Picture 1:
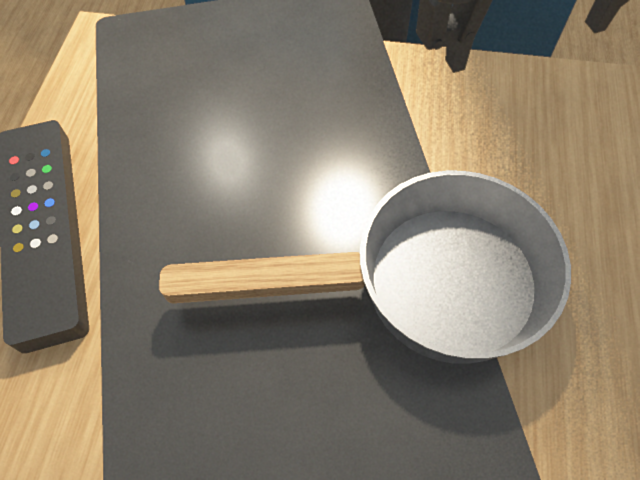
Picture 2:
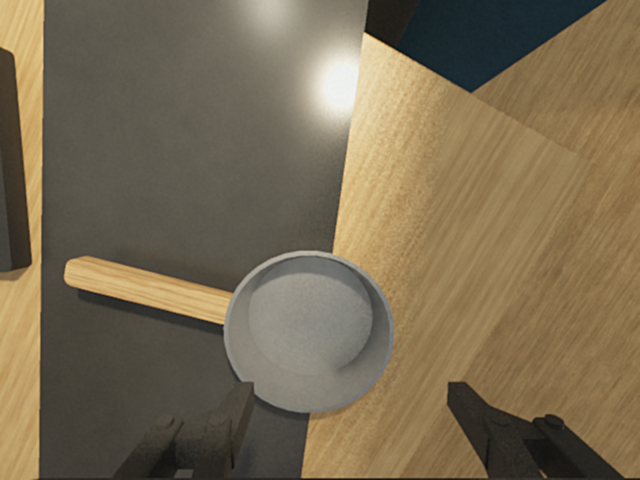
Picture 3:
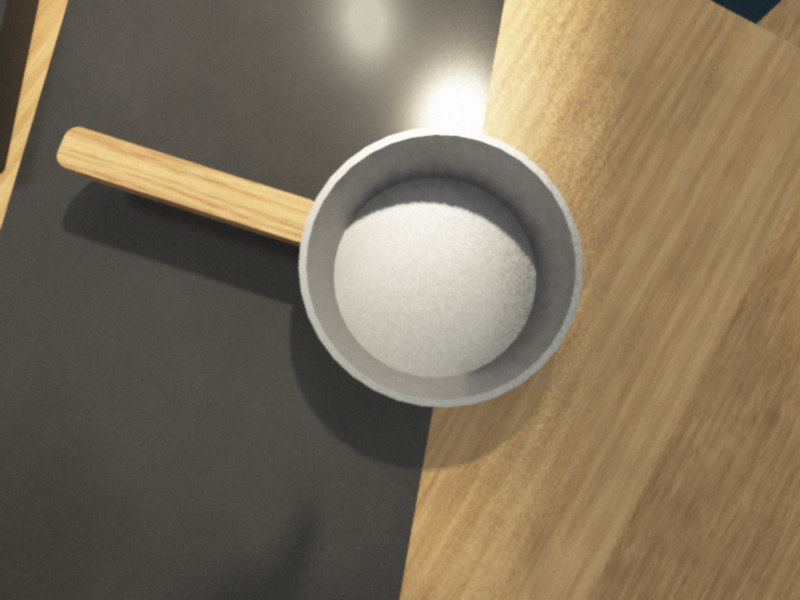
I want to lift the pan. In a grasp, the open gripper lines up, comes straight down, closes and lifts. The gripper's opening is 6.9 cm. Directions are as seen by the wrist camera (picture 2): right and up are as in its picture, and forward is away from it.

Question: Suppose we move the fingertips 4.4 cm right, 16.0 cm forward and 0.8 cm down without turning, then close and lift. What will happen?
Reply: It swings in the fingers, since they grip too far from its center of mass.

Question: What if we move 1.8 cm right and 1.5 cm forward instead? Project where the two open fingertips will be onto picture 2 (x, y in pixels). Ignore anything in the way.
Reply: (305, 376) and (476, 375)

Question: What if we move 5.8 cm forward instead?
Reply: (276, 341) and (404, 341)

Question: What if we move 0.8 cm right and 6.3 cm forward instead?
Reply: (292, 339) and (416, 338)

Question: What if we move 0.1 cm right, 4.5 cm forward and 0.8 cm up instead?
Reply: (275, 333) and (413, 332)

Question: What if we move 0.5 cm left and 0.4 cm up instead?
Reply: (239, 383) and (432, 382)

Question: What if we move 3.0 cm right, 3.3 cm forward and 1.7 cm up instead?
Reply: (333, 321) and (482, 321)

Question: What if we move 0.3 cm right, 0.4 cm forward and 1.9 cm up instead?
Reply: (265, 336) and (450, 336)
